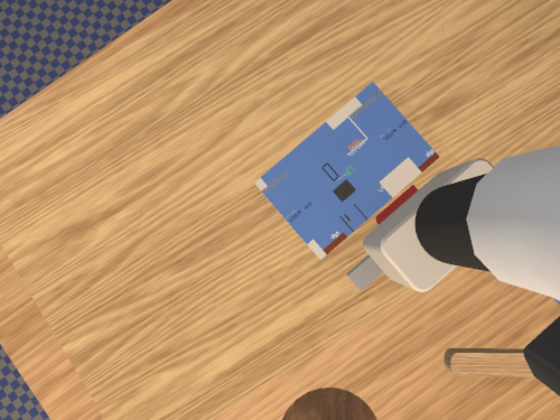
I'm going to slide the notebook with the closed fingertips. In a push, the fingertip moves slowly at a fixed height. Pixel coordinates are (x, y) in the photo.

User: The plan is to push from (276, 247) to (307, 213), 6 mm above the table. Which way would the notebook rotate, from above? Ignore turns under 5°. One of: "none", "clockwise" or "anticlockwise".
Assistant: none
